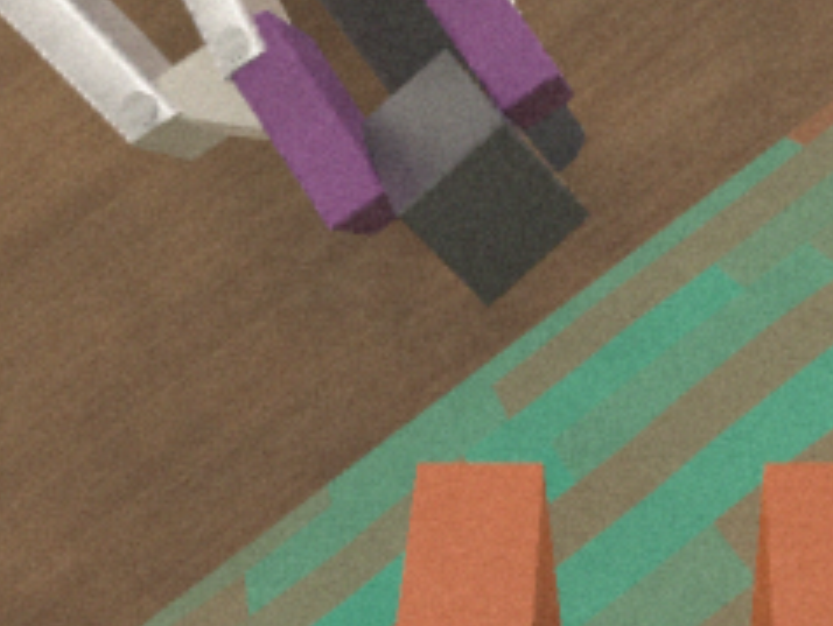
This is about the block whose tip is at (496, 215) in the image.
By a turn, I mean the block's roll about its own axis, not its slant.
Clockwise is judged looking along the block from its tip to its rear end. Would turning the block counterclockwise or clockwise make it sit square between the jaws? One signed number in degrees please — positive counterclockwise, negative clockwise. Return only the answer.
-6
